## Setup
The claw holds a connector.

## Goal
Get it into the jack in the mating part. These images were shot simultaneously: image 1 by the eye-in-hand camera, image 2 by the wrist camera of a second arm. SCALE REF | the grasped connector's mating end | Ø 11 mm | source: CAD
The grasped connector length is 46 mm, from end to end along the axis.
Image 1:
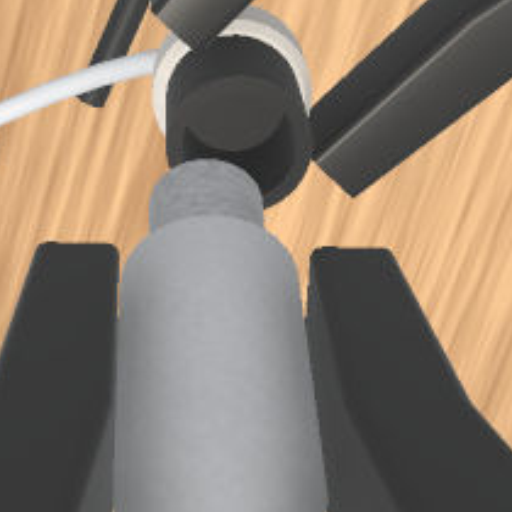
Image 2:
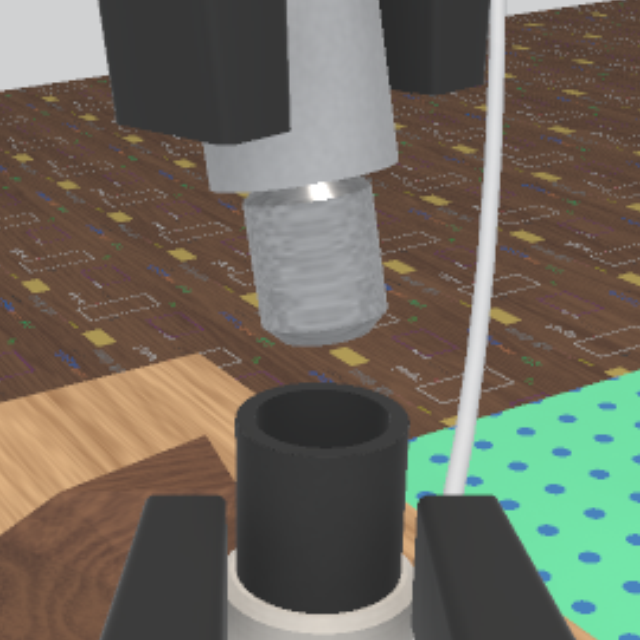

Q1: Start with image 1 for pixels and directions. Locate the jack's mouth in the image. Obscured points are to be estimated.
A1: (239, 146)

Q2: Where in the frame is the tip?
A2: (205, 196)

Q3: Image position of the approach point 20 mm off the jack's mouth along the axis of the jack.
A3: (250, 227)

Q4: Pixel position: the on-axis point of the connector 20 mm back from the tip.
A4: (211, 332)

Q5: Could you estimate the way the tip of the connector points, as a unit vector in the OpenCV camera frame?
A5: [0.01, -0.55, 0.84]

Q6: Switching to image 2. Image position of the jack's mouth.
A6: (322, 417)

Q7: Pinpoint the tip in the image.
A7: (327, 334)

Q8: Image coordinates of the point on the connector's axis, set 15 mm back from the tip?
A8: (302, 162)

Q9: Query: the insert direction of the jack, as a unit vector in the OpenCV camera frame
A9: [0.00, 0.91, 0.41]

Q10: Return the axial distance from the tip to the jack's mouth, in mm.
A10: 5.9

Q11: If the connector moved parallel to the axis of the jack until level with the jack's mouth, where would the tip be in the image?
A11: (325, 395)

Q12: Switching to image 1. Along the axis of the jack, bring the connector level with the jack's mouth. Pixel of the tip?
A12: (203, 173)

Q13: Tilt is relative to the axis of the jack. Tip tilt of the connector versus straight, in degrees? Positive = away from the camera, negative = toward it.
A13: -13°

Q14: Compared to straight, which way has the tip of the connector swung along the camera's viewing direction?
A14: Toward the camera

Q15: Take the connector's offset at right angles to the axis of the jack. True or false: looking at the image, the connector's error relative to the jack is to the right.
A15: False

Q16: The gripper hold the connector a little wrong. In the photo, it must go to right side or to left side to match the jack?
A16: Right side

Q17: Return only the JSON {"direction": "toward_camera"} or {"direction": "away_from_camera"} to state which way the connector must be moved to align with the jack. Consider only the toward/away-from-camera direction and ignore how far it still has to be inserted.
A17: {"direction": "toward_camera"}

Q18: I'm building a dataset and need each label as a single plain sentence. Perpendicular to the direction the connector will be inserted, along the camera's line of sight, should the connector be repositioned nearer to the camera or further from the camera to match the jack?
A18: It should be repositioned nearer to the camera.
